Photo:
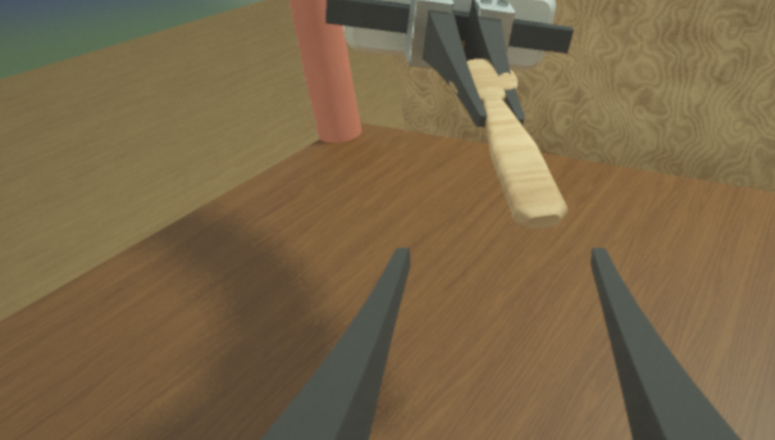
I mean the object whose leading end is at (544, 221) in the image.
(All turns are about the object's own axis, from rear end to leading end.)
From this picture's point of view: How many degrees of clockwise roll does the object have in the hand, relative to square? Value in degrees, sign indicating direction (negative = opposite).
-13.6
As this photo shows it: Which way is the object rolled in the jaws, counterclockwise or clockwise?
counterclockwise
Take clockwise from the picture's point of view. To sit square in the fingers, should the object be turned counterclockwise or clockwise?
clockwise
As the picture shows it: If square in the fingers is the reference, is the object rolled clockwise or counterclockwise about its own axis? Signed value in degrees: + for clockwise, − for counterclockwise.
-13.6
